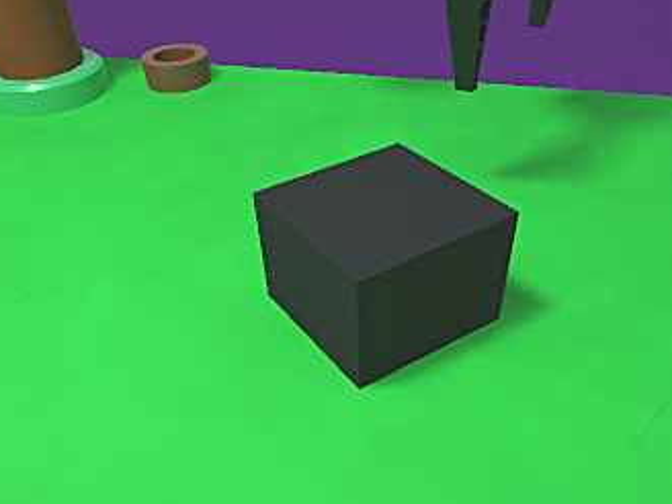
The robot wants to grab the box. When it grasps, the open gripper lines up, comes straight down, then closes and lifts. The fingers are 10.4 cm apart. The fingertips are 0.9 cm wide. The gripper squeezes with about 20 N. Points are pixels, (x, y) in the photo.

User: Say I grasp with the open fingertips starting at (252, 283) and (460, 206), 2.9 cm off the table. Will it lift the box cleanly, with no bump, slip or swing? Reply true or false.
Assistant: true
